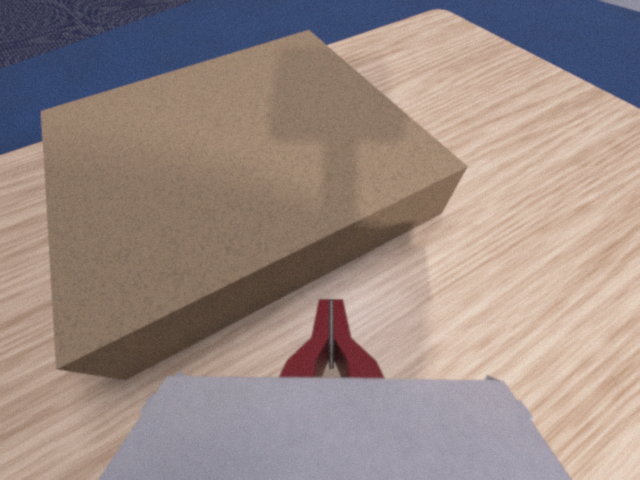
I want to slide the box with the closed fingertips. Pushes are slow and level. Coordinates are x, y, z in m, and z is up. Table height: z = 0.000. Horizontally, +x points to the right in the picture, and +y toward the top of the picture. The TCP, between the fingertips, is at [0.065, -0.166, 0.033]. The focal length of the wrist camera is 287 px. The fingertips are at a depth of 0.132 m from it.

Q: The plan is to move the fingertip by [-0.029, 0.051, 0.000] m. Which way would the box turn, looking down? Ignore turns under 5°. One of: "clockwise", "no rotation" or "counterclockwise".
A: no rotation

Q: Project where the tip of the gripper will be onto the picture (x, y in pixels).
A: [277, 220]

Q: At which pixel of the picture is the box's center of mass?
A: [239, 162]

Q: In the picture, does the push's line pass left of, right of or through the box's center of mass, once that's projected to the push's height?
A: Through it

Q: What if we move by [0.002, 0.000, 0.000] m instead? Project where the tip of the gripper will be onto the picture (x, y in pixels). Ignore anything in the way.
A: [334, 309]

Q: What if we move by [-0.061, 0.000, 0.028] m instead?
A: [170, 288]

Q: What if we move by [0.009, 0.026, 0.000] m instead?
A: [348, 259]

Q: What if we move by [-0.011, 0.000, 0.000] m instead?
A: [307, 309]

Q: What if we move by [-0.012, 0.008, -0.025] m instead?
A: [309, 308]

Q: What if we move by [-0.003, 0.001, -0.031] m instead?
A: [325, 324]

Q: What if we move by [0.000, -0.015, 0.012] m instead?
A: [331, 336]
